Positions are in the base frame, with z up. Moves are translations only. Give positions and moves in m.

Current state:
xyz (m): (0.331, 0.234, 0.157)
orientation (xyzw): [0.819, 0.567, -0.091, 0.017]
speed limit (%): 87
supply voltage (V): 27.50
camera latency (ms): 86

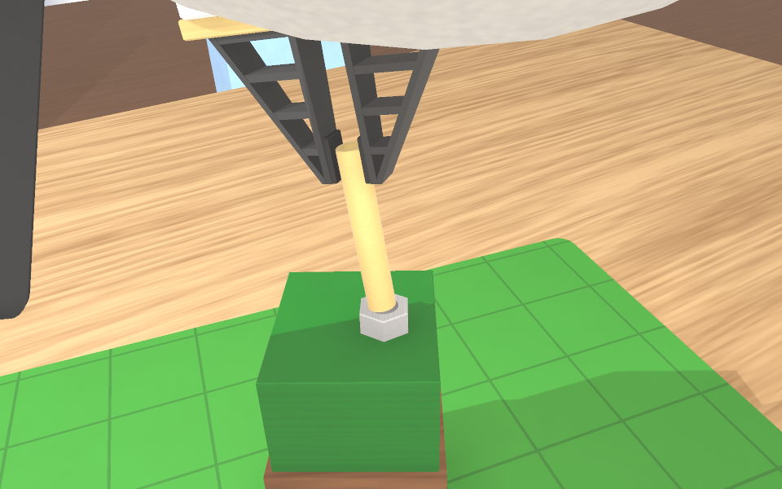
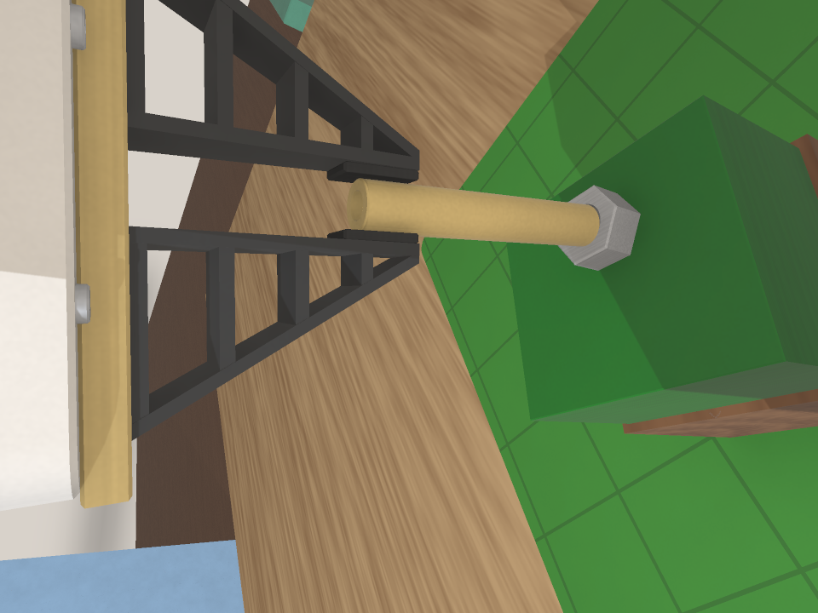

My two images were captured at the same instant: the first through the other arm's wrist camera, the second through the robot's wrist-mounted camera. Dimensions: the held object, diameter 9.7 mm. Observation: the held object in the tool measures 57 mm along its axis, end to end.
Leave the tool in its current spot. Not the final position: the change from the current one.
(0.000, 0.000, 0.000)
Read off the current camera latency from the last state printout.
86 ms
